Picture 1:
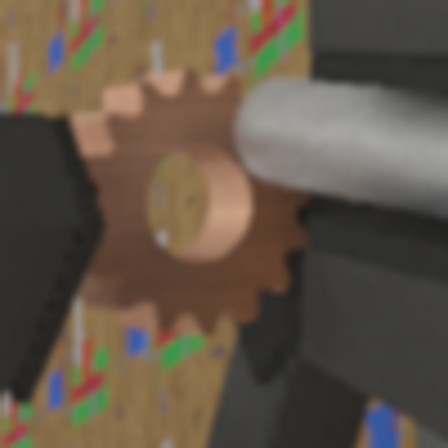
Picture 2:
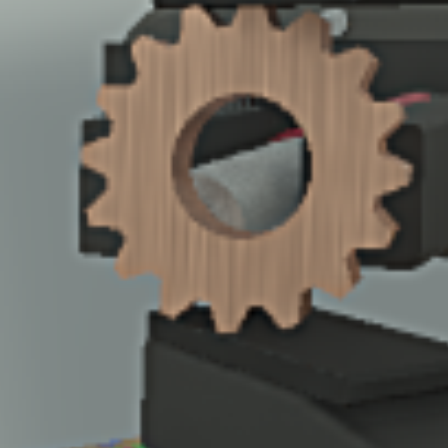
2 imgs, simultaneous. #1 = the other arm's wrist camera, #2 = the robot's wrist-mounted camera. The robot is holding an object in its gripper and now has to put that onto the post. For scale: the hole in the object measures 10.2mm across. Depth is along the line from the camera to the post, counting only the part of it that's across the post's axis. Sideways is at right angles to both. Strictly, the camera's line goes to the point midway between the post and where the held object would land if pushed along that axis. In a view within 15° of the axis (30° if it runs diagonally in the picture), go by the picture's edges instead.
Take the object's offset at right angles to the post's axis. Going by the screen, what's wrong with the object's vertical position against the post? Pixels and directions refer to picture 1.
It's low
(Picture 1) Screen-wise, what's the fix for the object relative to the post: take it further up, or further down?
Take it further up on the screen.
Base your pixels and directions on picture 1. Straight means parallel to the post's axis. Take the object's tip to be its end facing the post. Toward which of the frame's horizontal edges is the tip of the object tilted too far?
Toward the top edge
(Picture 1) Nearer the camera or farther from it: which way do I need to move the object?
Farther from it.
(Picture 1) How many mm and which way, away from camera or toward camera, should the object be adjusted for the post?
4 mm away from the camera.
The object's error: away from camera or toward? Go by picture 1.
Toward the camera.
